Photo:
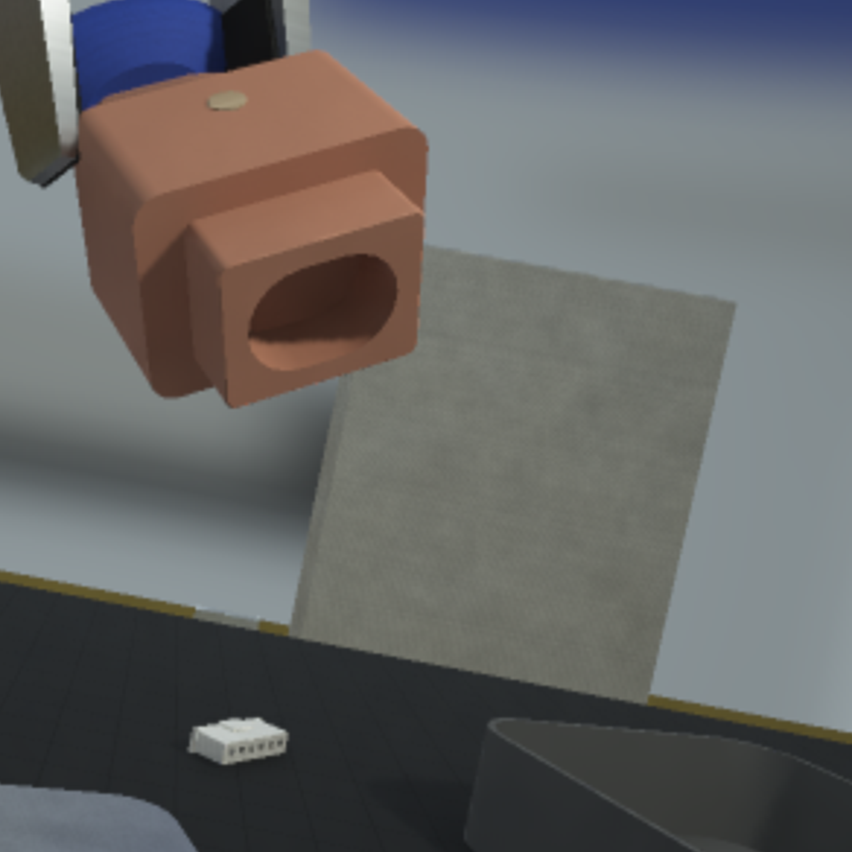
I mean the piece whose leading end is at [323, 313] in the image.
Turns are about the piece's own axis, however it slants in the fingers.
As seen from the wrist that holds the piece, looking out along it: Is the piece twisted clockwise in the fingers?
yes
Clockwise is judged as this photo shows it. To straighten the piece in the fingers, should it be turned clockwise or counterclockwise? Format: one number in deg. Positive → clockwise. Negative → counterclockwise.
+29
